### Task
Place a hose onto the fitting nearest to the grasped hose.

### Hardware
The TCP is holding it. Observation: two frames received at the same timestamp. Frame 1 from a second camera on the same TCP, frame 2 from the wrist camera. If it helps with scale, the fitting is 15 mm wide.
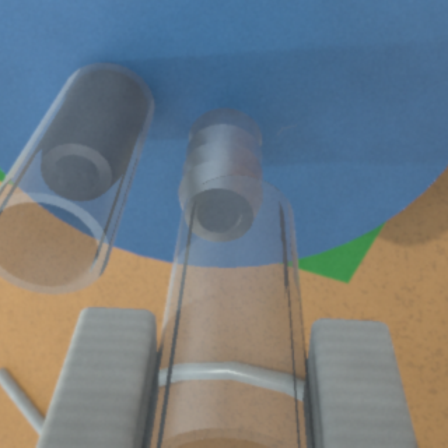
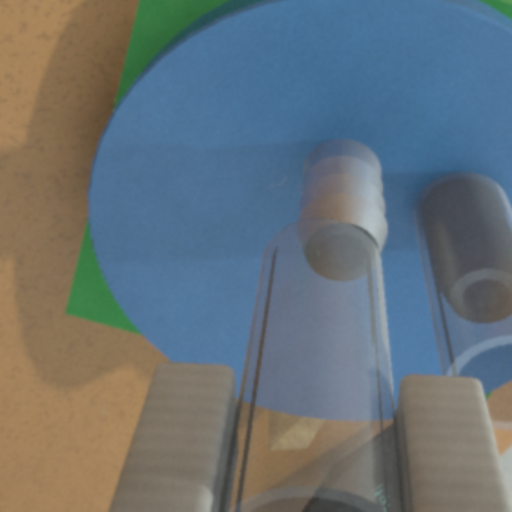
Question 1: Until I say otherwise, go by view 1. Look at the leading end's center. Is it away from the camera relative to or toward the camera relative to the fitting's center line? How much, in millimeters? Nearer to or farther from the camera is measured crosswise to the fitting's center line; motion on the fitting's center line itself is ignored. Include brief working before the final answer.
View 1: leading end at (237, 219), fitting at (218, 216)
View 2: leading end at (321, 265), fitting at (342, 252)
Let g be the gap along the axis, d the offset away from view 1's camera, and s the offset to the right in view 1
s ≈ 3.1 mm
In view 1 it looks 0.2 mm out along the axis: 0.67 g + 0.74 d - 0.02 s = 0.2
In view 2 it looks 1.9 mm out along the axis: 0.66 g - 0.75 d - 0.06 s = 1.9
Solving: g = 1.8 mm, d = -1.2 mm
Answer: 1.2 mm toward
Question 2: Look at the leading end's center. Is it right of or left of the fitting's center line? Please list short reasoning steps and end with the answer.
Leading end at (237, 219), fitting at (218, 216)
Gap along the axis ≈ 1.7 mm
Pushed straight on, it lands at (237, 211)
Its miss has a component of 18.6 px right
Scale that way ≈ 5.96 px/mm
Offset = 18.6 / 5.96 = 3.1 mm
Answer: right
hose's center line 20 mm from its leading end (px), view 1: (233, 327)
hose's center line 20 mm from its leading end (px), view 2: (317, 380)
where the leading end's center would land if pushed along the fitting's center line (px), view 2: (321, 257)
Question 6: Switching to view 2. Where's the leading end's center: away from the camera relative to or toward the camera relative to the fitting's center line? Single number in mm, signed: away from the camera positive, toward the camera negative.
1.0
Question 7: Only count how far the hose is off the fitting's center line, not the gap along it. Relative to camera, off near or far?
Far
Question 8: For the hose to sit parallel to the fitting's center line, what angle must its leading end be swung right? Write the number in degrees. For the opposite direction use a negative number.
0
